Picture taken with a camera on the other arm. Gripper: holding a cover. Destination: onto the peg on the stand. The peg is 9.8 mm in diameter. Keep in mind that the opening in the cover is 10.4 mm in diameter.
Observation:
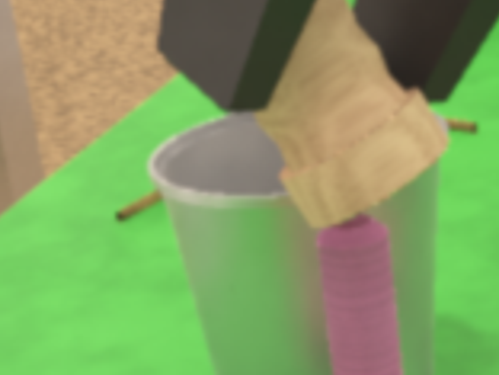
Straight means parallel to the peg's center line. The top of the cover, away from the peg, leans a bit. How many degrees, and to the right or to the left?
26° to the left
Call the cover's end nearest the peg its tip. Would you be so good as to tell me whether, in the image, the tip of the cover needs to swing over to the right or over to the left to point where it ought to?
It needs to swing 26° over to the left.
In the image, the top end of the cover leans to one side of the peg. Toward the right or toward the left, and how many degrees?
Toward the left, 26°
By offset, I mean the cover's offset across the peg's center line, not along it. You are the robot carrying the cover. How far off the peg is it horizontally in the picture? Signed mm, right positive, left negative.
+4.4 mm
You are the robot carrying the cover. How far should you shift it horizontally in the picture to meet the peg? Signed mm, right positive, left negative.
-4.4 mm
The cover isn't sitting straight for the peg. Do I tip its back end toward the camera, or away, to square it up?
Toward
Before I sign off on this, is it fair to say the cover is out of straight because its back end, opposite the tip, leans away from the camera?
Yes
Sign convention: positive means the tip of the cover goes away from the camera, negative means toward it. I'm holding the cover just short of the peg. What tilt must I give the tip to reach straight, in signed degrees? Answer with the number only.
8
